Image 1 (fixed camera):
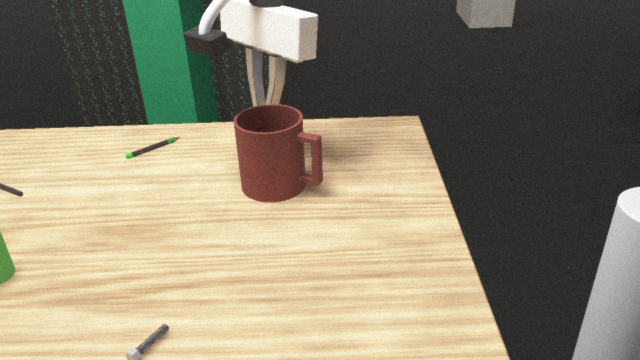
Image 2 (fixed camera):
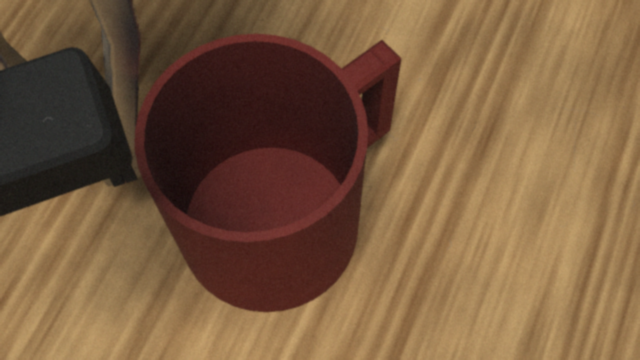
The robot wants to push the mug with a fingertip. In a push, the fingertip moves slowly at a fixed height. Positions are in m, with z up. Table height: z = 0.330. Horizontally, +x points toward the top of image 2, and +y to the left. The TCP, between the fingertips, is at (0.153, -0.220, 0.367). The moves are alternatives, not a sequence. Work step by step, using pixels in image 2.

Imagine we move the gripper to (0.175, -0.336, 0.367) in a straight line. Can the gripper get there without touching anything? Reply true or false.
Path of the gripper's tip: (121, 168) to (381, 124)
Height above the table: 0.037 m to 0.037 m
After 0.007 m, a finger hits the mug at (157, 82).
Answer: false

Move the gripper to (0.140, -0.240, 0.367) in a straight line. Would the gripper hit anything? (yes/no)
Path of the gripper's tip: (121, 168) to (162, 195)
Height above the table: 0.037 m to 0.037 m
After 0.006 m, a finger hits the mug at (149, 93).
Answer: yes
